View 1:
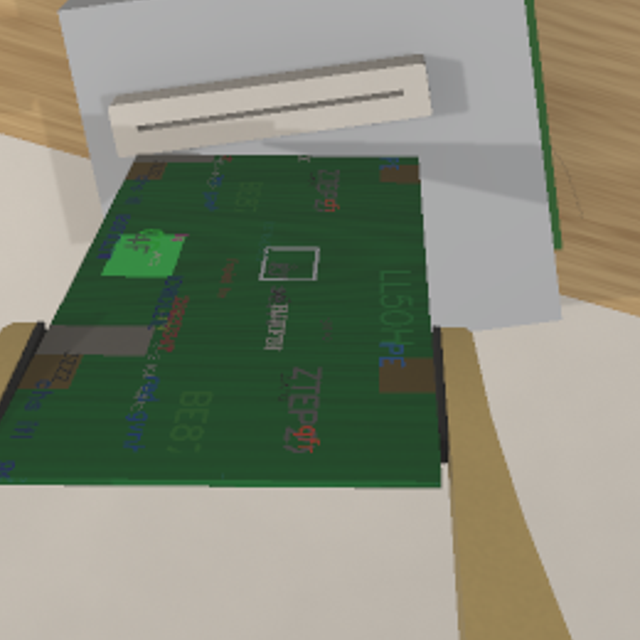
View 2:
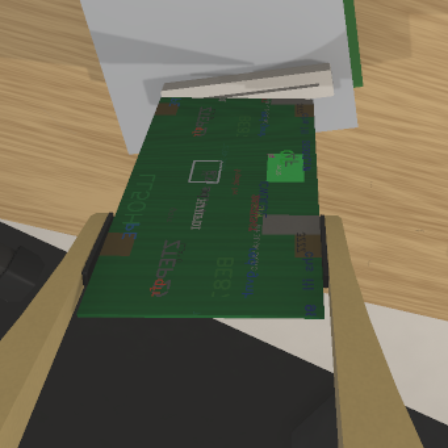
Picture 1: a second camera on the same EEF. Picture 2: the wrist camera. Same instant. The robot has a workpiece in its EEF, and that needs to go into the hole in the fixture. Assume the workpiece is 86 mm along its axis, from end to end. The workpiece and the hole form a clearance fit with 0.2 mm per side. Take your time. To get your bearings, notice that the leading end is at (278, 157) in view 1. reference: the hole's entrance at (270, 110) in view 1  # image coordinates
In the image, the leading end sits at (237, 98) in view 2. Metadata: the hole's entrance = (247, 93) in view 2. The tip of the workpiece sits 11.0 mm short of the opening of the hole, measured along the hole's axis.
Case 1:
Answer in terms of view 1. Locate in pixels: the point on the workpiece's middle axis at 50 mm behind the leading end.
(246, 305)
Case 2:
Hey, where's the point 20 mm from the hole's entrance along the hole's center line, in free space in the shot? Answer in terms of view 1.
(258, 154)
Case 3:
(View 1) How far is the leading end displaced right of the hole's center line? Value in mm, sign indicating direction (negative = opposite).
3.7
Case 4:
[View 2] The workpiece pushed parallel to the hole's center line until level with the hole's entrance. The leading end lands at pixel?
(240, 82)
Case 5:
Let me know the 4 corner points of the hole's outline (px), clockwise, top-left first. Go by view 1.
(141, 125), (398, 90), (399, 96), (142, 131)
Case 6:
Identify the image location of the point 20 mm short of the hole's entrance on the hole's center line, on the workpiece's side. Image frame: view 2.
(243, 125)
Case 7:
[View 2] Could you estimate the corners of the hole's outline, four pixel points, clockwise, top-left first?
(178, 100), (316, 83), (316, 86), (179, 103)
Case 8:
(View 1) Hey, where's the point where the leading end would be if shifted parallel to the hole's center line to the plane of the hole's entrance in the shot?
(283, 133)
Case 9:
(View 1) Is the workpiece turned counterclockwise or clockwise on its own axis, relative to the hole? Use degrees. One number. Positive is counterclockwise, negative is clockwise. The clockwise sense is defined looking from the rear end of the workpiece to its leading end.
-9
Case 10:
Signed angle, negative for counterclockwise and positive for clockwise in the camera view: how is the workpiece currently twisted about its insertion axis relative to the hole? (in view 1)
9°
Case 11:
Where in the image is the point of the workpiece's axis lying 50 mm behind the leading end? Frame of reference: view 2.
(220, 199)
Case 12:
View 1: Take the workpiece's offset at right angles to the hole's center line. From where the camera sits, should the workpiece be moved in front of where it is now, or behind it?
in front
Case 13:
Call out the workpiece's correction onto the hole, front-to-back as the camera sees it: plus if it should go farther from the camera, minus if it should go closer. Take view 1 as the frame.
-4.1 mm
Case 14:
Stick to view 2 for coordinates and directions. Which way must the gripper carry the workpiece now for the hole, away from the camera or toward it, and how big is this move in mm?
Away from the camera, 4.3 mm.
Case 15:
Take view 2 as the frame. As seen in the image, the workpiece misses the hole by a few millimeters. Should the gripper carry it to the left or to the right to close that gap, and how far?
To the right, 3.3 mm
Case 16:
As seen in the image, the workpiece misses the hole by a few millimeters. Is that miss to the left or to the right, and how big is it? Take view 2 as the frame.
To the left, 3.3 mm
